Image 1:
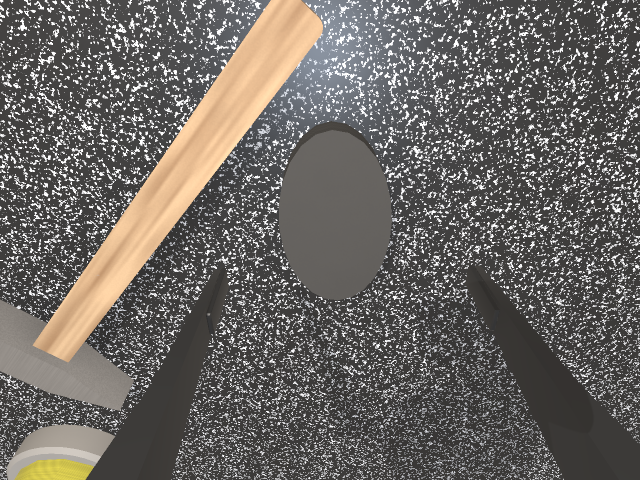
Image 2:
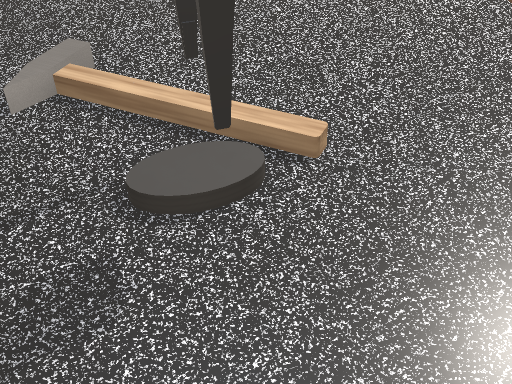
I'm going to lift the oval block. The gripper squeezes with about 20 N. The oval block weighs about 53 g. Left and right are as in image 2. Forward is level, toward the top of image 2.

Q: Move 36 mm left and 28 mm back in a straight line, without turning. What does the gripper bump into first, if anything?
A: Nothing
